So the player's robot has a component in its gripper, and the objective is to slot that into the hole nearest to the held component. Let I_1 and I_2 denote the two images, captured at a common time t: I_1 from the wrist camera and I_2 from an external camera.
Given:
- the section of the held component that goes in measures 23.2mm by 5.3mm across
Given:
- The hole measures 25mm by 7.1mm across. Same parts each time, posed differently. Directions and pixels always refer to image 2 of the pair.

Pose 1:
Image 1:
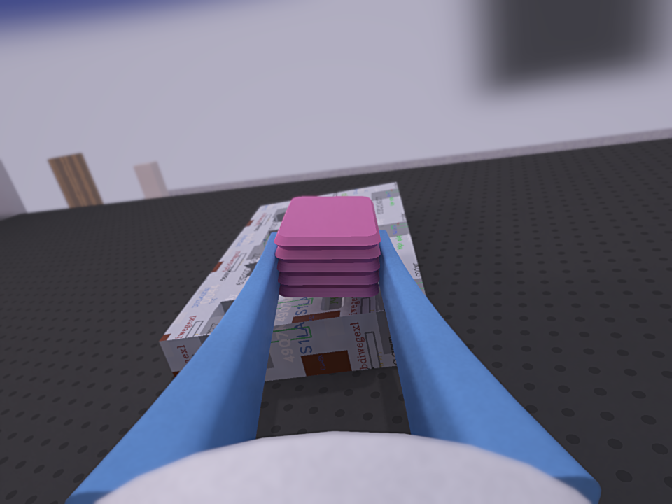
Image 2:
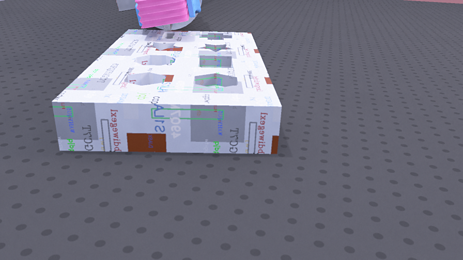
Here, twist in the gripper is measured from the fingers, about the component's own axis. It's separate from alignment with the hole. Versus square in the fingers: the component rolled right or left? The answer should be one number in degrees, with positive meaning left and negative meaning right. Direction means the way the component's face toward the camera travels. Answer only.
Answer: 3
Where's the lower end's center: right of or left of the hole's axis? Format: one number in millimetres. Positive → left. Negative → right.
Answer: -0.2
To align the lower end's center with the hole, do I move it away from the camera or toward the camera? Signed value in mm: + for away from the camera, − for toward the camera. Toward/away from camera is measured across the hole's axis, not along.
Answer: 0.0
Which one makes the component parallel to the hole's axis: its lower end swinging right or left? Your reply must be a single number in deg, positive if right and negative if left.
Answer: -10
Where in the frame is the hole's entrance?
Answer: [168, 35]
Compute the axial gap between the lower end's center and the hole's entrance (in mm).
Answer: 5.2

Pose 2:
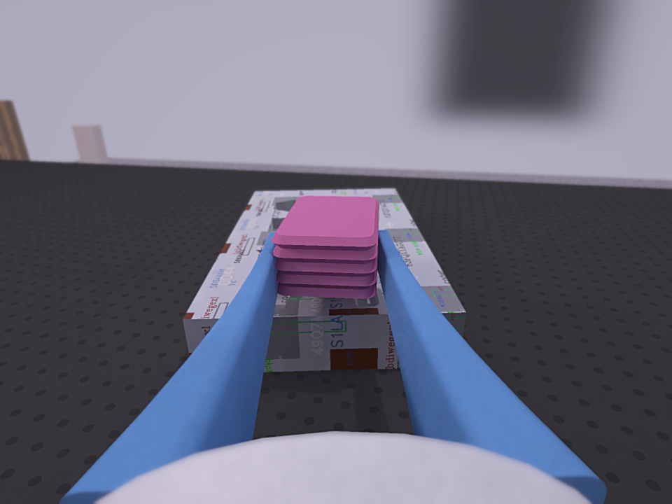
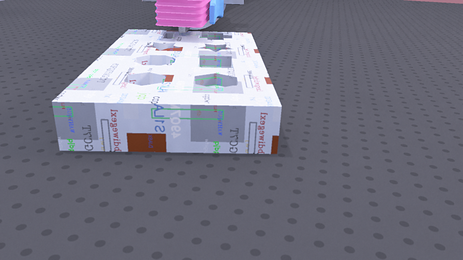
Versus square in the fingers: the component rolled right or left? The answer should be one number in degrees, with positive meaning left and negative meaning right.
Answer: 7
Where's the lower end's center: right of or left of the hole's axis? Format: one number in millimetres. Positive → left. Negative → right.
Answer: -13.0
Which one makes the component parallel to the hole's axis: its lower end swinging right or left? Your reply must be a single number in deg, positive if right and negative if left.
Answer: 0
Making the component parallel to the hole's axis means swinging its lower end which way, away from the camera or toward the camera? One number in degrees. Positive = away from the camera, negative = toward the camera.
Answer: 0
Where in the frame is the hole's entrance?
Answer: [168, 35]
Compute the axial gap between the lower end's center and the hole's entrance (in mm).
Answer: 4.2

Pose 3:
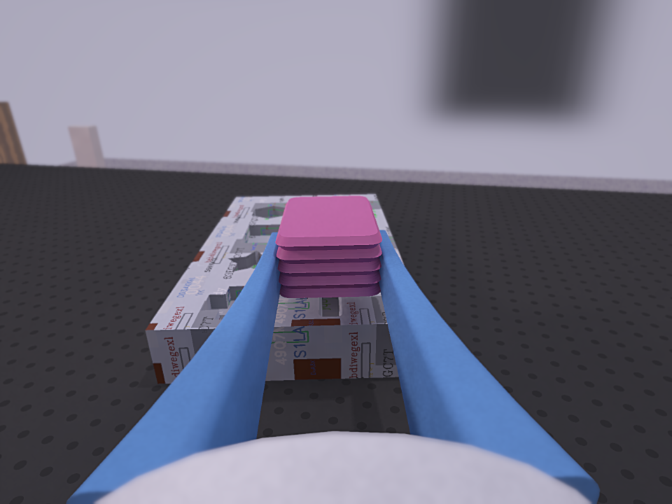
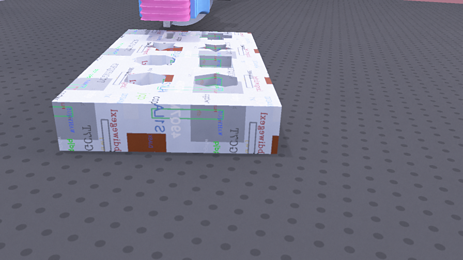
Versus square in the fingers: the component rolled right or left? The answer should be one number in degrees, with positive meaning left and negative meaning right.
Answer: 0
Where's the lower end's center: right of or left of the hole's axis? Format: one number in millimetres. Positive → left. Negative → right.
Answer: 0.0
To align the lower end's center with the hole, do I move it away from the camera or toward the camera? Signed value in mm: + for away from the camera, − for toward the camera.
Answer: 0.0
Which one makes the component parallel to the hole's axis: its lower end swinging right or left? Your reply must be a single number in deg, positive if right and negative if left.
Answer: 0
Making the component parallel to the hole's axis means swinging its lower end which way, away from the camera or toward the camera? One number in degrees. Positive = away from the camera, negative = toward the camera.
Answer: 0
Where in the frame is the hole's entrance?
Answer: [168, 35]
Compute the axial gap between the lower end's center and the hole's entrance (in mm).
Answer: 8.2

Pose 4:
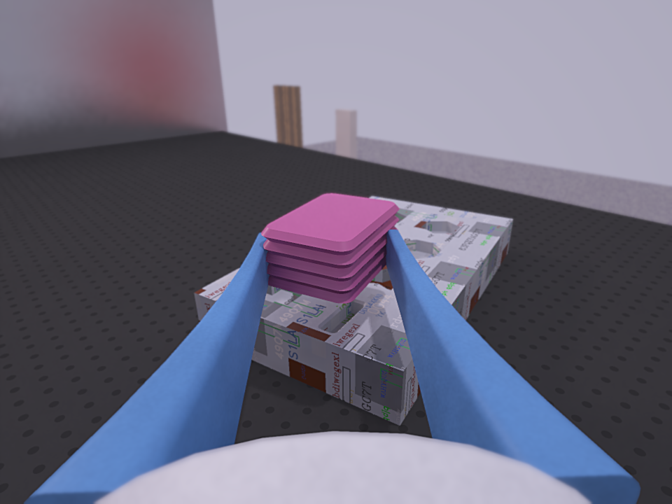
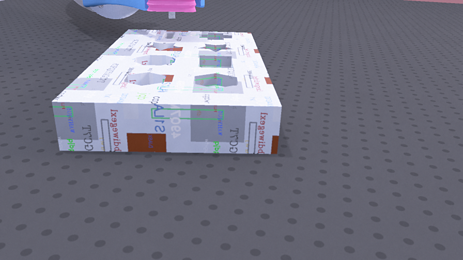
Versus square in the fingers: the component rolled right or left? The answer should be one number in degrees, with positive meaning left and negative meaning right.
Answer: 29
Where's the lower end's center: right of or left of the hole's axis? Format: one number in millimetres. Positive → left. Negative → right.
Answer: -3.3
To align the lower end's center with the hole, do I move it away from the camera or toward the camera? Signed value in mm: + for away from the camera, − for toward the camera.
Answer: 0.5
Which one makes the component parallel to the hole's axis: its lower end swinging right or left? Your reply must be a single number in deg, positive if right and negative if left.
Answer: 0
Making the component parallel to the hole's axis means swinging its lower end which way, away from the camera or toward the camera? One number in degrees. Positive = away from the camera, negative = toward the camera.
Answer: 0
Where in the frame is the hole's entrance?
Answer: [168, 35]
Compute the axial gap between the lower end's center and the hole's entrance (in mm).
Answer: 14.8

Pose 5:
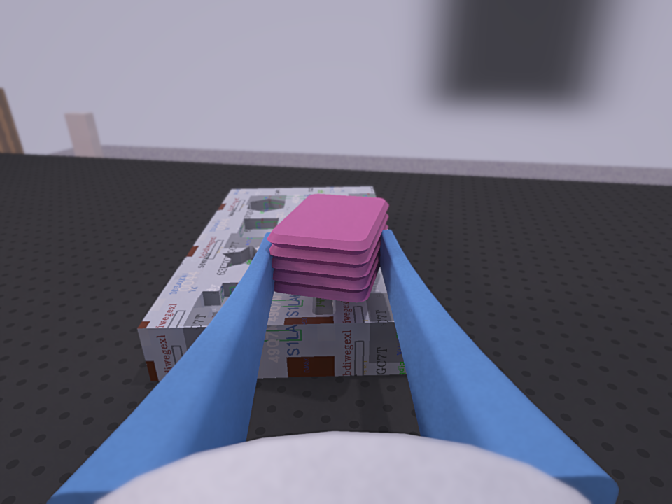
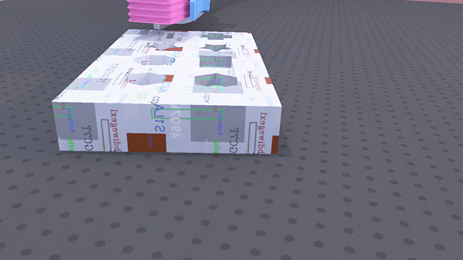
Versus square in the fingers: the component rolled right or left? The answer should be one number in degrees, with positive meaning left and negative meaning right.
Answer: 16
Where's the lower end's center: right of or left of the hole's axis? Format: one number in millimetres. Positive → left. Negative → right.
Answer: 4.5
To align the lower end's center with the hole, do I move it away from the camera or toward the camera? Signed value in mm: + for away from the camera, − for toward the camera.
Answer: 0.4
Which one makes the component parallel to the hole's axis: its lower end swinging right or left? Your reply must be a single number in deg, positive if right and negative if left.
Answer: 0
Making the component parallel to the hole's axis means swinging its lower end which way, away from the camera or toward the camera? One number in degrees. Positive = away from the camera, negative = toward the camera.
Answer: 0
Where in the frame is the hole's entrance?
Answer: [168, 35]
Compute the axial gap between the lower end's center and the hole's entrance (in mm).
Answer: 6.5
